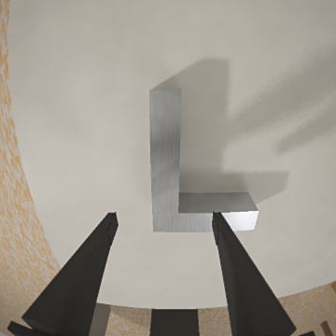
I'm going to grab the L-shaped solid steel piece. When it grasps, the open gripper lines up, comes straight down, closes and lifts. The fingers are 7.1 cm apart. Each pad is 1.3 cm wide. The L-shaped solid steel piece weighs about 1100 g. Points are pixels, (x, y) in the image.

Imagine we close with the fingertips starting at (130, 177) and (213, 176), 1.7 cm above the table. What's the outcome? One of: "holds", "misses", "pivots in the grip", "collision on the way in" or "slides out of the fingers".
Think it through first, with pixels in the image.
Way in: clear.
The fingers overlap it by 1.6 cm from their tips.
Width at the pads: 2.2 cm
Once gripped, the pads press on it head-on.
Weight: about 1100 g
Center of mass: (185, 182), 1.8 cm horizontally from the middle of where it's gripped
The pads can hold that.
Answer: holds
